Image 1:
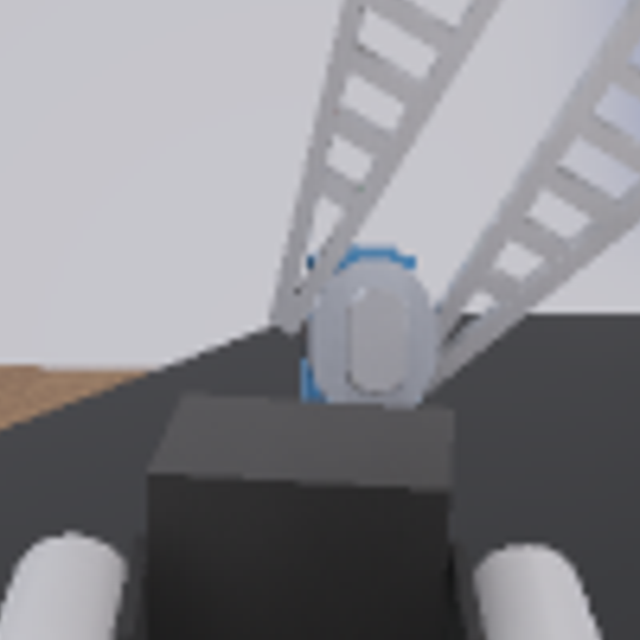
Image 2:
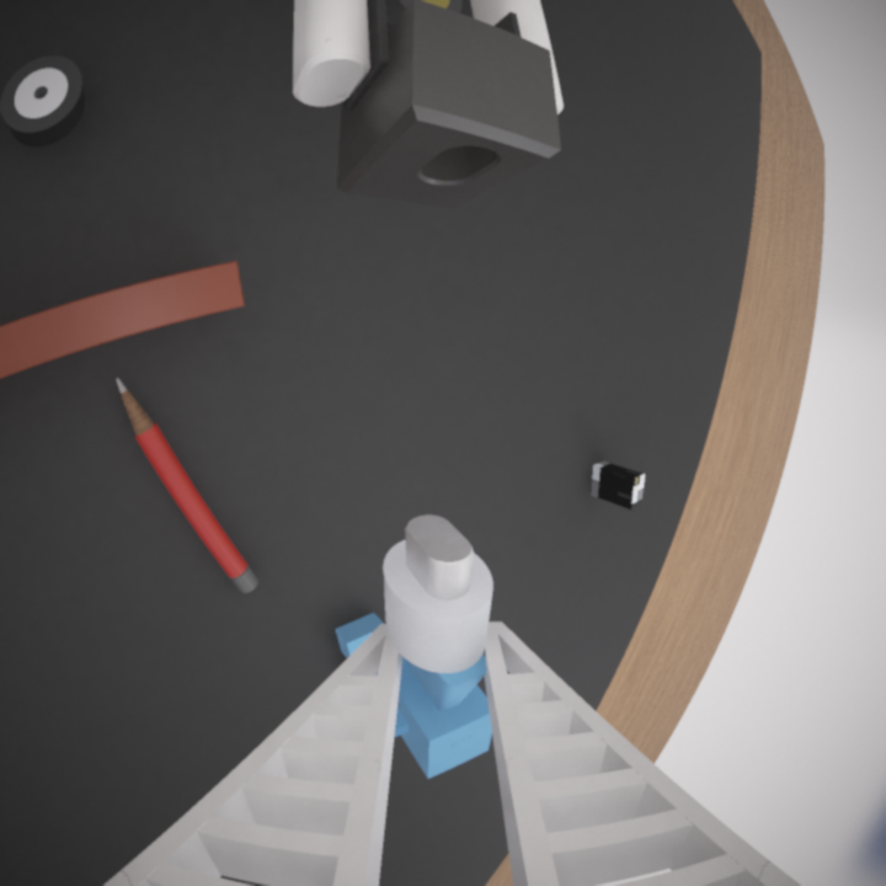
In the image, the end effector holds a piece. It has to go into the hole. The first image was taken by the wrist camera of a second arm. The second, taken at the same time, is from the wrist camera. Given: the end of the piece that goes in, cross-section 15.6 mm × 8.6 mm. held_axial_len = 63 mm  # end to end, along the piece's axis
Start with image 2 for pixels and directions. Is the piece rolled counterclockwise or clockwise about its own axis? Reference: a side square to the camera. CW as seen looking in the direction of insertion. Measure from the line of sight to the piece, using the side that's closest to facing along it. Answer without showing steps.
Clockwise
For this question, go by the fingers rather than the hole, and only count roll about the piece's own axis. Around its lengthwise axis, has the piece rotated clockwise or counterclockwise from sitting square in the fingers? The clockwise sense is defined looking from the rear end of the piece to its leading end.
Clockwise
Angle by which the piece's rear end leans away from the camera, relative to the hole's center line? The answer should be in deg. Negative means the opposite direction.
17
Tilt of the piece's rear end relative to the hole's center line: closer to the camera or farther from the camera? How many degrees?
Farther, 17°
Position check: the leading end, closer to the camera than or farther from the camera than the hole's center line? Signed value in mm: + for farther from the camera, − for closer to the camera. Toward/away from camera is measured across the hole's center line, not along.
-2
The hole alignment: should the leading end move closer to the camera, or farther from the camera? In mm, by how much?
Farther, 2 mm
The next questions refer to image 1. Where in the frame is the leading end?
(378, 341)
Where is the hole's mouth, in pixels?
(300, 517)
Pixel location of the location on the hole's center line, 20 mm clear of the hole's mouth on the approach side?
(316, 453)
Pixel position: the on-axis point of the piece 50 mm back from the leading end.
(358, 338)
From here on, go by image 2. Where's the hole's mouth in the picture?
(457, 167)
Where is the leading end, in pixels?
(438, 537)
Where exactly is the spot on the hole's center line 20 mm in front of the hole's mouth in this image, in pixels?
(459, 269)
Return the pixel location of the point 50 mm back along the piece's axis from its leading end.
(432, 699)
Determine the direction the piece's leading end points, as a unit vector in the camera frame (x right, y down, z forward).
[0.03, -0.91, -0.42]
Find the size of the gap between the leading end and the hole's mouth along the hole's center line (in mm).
67 mm
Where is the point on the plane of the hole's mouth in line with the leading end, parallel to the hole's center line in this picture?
(434, 161)
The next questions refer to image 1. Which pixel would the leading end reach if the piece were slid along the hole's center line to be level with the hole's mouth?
(345, 519)
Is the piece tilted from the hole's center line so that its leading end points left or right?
Right
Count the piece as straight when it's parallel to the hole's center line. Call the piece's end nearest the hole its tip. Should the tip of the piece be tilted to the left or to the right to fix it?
The tip should be tilted to the left.
